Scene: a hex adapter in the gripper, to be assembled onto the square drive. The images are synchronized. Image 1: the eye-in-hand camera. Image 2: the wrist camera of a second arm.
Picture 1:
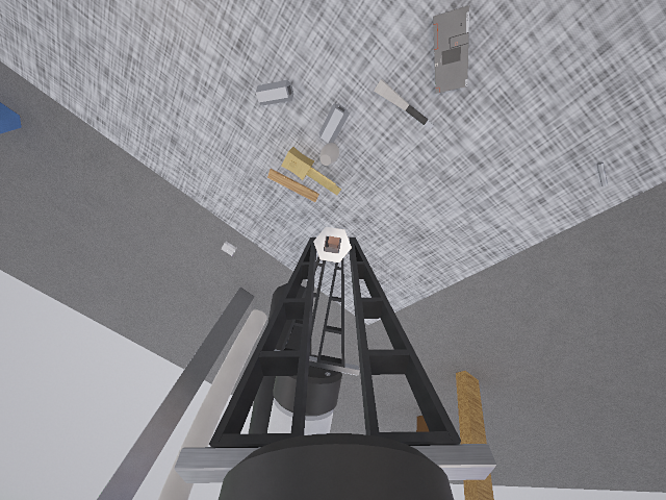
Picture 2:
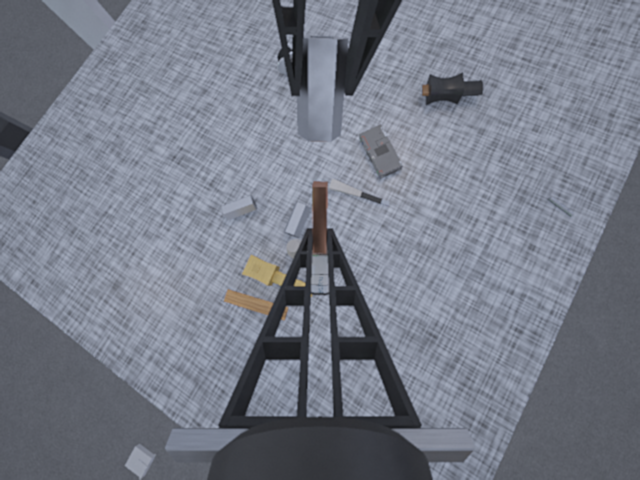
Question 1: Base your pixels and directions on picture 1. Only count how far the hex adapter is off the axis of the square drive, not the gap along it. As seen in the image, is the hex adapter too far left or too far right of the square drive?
Too far left
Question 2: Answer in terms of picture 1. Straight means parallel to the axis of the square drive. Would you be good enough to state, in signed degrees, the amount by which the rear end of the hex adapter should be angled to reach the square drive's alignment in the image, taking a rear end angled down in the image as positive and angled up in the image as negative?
-7°
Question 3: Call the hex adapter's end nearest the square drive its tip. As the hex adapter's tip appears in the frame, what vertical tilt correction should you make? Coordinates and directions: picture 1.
Tip tilted down
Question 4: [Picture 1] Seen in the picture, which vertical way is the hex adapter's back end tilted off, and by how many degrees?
Down, 7°
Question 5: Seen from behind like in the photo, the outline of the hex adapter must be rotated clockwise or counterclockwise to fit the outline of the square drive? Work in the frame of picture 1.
clockwise
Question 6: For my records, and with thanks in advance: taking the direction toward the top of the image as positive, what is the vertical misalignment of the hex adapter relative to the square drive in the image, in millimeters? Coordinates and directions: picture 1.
-4.7 mm
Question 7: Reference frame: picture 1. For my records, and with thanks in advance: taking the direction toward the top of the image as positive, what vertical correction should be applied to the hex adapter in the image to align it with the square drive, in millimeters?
+4.7 mm
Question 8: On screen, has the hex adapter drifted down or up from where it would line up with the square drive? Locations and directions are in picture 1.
Down
